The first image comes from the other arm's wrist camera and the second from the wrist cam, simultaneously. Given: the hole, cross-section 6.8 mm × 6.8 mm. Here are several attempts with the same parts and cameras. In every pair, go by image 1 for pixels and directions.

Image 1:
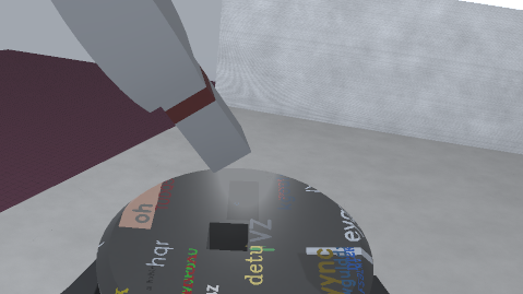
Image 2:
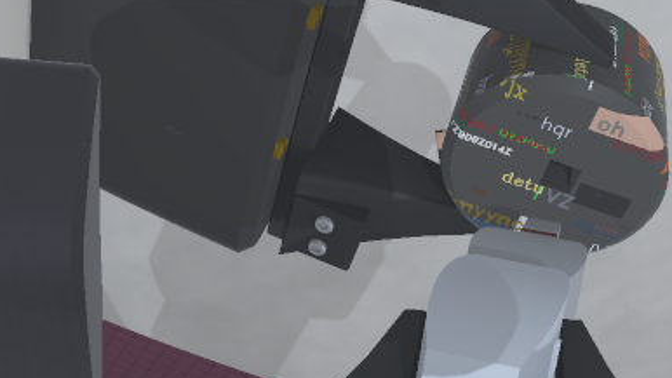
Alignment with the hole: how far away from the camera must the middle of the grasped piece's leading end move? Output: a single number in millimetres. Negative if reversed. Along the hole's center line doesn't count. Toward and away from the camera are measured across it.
2.0
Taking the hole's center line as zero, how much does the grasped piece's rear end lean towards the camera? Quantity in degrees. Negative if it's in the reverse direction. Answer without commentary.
11
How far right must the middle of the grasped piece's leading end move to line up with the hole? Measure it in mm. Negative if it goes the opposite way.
0.2
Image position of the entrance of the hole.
(228, 236)

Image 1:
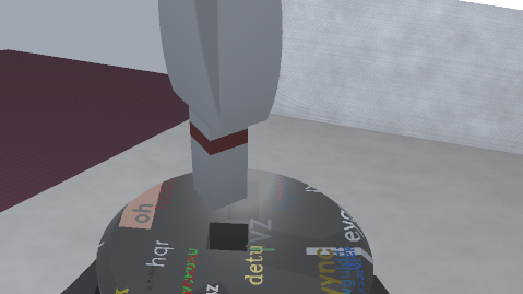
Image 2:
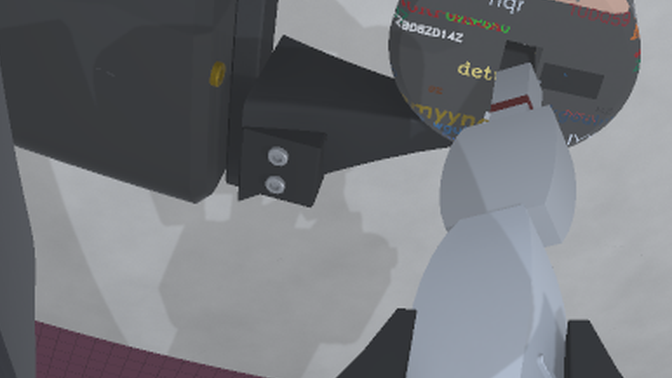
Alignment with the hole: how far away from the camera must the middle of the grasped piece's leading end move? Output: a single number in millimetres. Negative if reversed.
0.1
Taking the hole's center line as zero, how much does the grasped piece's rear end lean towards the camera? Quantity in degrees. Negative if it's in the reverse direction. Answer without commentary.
1
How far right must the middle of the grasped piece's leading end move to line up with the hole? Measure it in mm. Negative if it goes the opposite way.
1.4
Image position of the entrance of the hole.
(228, 236)

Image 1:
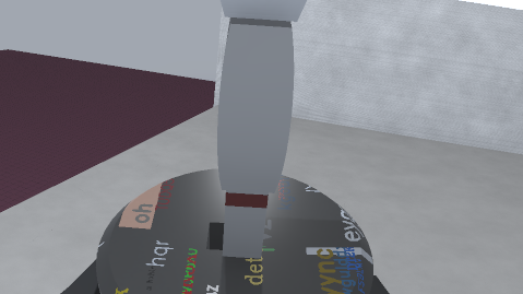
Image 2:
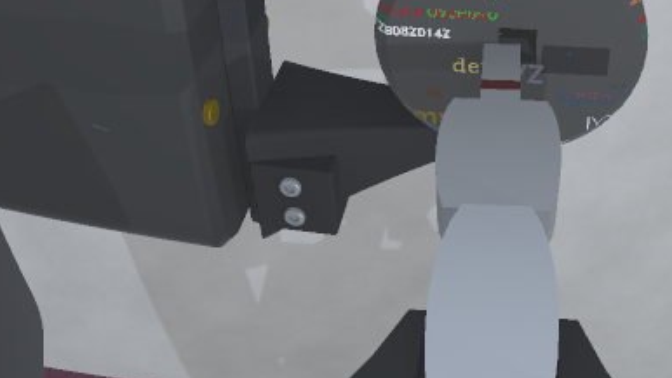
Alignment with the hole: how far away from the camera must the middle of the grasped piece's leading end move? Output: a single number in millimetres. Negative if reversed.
2.4
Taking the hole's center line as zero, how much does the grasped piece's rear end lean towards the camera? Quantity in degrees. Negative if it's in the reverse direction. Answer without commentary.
-2
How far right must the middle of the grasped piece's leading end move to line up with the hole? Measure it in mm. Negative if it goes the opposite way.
-2.4
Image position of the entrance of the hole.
(228, 236)

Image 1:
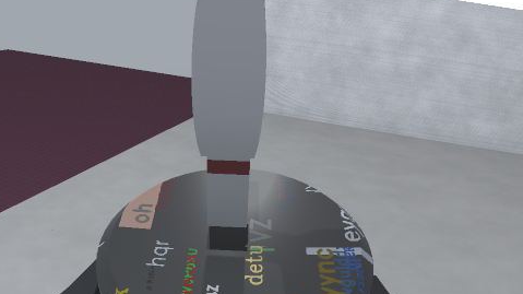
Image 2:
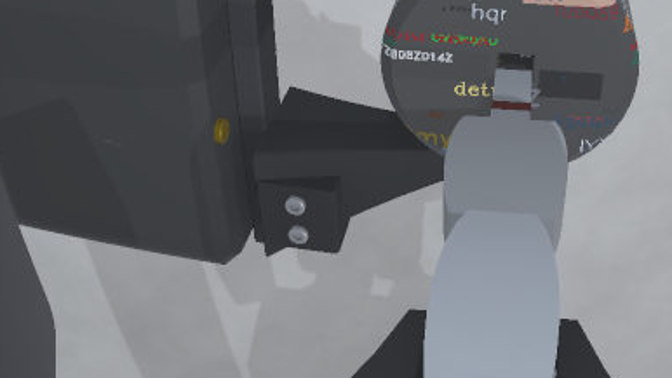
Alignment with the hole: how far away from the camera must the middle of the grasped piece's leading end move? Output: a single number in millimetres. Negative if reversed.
0.2
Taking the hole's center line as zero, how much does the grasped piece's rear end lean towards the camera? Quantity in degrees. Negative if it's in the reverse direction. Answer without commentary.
0
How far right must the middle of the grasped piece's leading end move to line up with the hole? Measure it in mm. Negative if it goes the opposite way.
0.1
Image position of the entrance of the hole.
(228, 236)

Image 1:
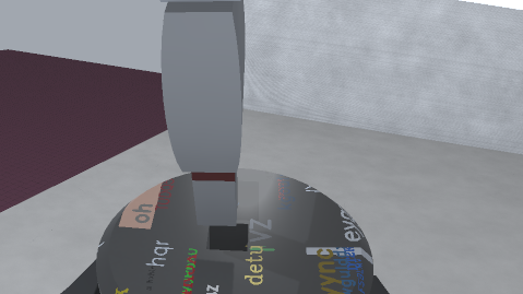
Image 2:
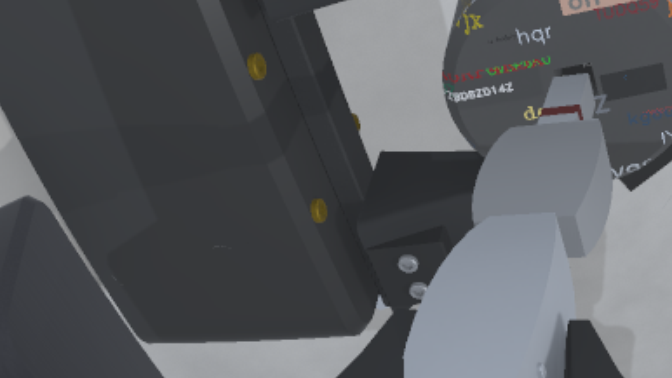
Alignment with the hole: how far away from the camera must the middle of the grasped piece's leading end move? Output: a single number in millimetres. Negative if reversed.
-0.1
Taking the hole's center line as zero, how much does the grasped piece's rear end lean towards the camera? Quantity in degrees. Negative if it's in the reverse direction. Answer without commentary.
9
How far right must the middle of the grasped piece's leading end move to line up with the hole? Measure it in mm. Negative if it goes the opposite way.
1.7
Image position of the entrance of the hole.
(228, 236)
